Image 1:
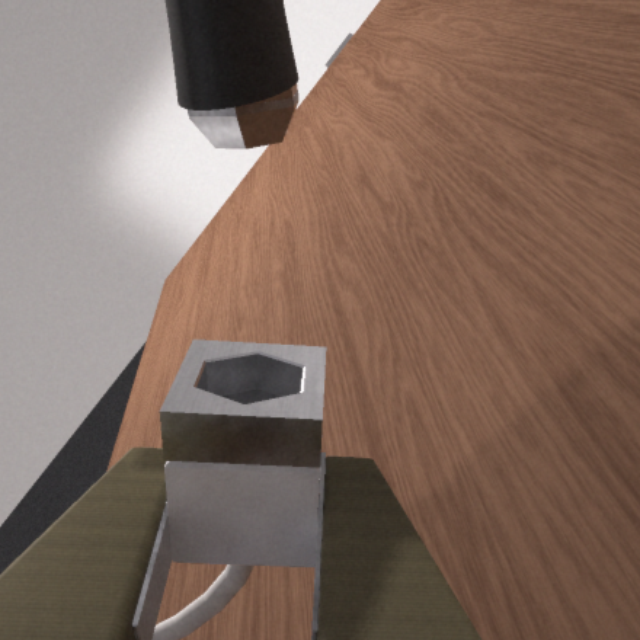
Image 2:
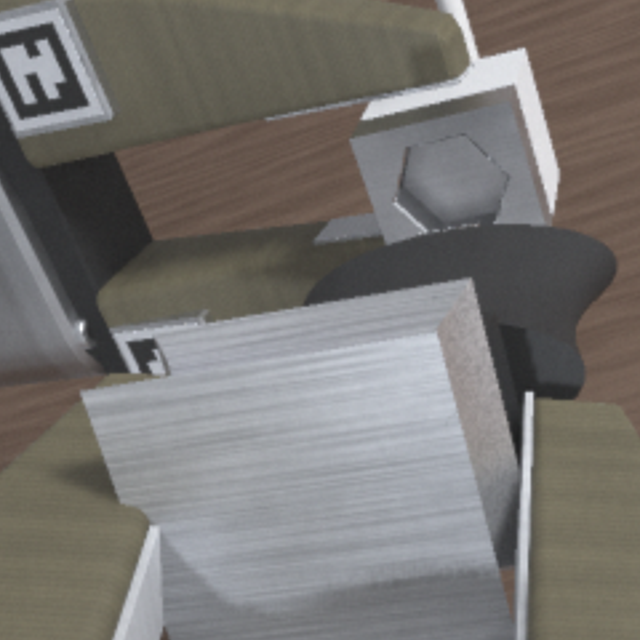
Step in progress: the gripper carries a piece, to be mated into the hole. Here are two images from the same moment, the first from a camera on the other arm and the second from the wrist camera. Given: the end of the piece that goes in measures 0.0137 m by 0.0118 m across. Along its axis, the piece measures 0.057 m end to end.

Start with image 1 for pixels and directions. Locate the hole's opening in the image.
(251, 375)
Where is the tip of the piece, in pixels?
(251, 141)
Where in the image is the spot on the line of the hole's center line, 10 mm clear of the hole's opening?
(251, 303)
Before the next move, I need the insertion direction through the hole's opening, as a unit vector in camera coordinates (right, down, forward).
[-0.08, 0.86, 0.50]
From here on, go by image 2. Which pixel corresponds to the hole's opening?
(450, 189)
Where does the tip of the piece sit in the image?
(467, 272)
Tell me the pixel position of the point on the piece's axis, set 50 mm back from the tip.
(331, 479)
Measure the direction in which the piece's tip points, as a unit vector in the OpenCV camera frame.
[0.13, -0.35, 0.93]
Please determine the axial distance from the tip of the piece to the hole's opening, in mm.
28.0 mm
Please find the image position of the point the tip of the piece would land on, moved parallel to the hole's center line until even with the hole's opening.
(493, 176)
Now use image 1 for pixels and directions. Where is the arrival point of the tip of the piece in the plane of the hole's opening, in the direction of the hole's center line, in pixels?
(252, 356)
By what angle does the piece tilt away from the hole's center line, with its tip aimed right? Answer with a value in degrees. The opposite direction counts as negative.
9.4
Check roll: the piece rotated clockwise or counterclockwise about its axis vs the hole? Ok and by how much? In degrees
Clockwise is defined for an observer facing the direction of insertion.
clockwise, 1.5°
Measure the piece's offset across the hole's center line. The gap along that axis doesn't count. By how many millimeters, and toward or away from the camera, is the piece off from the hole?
5.9 mm away from the camera.
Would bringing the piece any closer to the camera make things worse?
No
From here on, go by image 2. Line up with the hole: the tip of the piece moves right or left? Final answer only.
left
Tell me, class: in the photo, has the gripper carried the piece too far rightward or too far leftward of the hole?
It has carried it too far rightward.
